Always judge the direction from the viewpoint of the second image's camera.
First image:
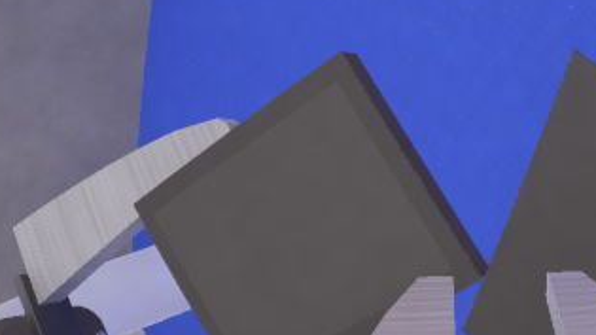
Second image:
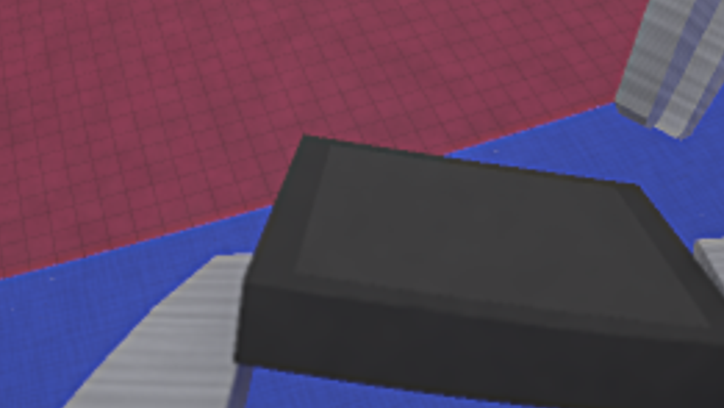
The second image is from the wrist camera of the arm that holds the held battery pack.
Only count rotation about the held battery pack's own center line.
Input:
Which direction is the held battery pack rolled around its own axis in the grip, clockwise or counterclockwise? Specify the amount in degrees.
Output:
Clockwise, 11°
